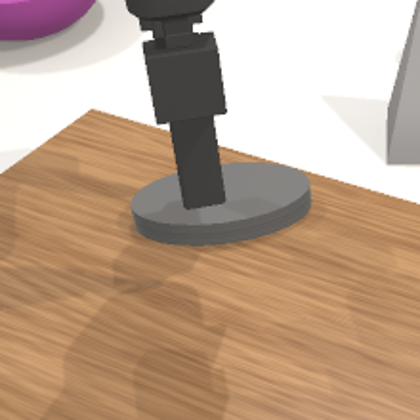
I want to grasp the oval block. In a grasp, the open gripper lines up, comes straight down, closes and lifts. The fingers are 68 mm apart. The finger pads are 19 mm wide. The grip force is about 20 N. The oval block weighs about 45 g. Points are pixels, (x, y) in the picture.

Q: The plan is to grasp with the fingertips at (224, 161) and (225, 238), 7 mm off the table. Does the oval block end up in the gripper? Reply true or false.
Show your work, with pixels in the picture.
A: Way in: clear.
The fingers overlap it by 7 mm from their tips.
Width at the pads: 52 mm
Once gripped, the pads press on it head-on.
Weight: about 45 g
Center of mass: (222, 202), 2 mm horizontally from the middle of where it's gripped
The pads can hold that.
Answer: true
